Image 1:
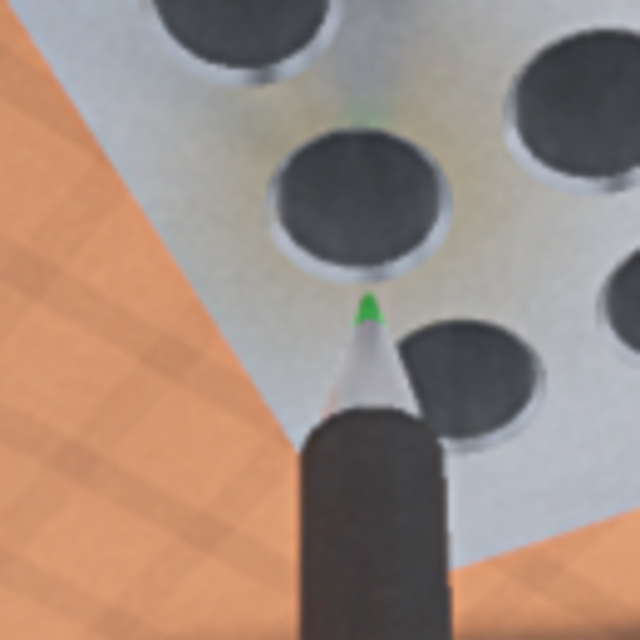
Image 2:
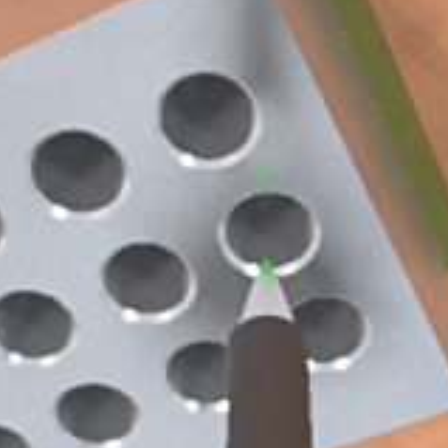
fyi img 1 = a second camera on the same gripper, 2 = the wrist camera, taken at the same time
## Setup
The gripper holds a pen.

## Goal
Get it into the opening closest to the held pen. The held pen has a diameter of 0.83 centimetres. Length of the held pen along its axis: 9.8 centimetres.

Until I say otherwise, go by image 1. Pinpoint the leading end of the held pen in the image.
(368,298)
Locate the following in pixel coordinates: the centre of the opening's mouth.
(358,207)
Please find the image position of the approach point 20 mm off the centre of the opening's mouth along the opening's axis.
(362,433)
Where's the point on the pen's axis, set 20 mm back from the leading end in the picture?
(373,536)
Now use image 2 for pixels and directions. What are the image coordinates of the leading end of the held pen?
(265,263)
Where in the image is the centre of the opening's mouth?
(269,235)
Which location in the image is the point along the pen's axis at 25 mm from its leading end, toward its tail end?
(269,419)
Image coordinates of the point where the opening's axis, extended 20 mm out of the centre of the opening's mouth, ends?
(272,350)
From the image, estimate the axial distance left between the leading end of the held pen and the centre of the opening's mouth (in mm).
7 mm
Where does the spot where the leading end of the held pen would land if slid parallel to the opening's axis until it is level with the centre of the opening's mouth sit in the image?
(264,225)
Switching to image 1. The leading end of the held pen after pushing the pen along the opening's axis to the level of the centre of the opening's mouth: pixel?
(367,224)
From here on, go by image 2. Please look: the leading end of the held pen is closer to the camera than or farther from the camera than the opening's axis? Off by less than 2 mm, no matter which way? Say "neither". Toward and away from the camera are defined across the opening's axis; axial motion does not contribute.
neither
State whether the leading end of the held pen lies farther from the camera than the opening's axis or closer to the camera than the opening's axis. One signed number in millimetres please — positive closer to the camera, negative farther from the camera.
+1
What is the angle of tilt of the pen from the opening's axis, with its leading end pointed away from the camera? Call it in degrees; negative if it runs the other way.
0
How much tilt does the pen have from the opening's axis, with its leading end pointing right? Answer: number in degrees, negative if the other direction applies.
0
